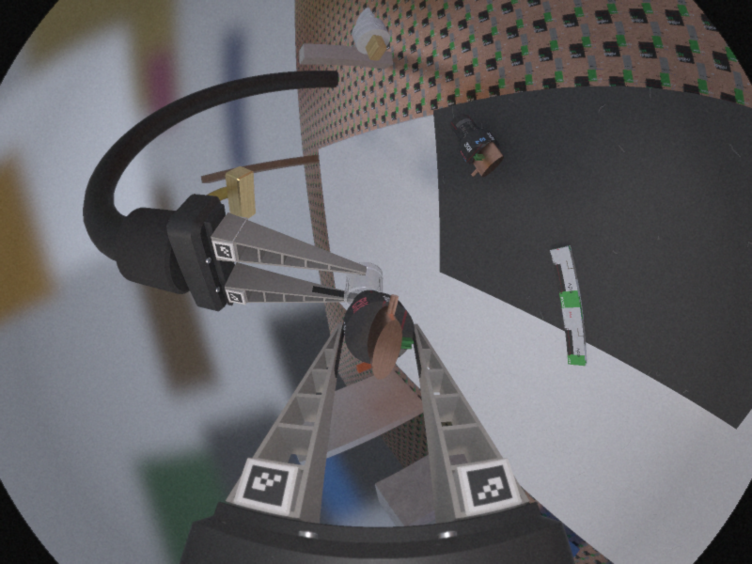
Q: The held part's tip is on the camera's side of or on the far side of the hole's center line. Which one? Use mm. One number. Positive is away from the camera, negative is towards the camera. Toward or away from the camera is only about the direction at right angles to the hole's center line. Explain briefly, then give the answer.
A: Tip at (369, 306), hole at (363, 299)
Gap along the axis ≈ 10.5 mm
Pushed straight in, it lands at (369, 294)
Its miss has a component of 5.7 px towards the camera
Scale that way ≈ 0.83 px/mm
Offset = 5.7 / 0.83 = 6.9 mm
So: -6.9
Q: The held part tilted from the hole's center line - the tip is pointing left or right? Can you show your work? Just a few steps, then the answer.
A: Tip at (369, 306)
50 mm back along its center line: (381, 338)
If it were straight, that would be at (367, 372)
The difference has a component of 12.1 px right
At about 1.76 px/mm, that's 12.1 / 1.76 = 6.9 mm
Its back end leans asin(6.9 / 50) = 8° that way, so its tip points left
So: left
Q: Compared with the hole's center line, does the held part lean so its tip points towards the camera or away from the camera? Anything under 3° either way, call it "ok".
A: away
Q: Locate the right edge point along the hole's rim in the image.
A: (380, 300)
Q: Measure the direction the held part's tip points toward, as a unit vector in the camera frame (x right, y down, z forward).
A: [-0.16, -0.26, 0.95]
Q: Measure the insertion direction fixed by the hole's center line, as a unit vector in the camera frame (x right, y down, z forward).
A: [0.00, -0.75, 0.66]
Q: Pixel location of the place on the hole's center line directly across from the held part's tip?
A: (363, 311)
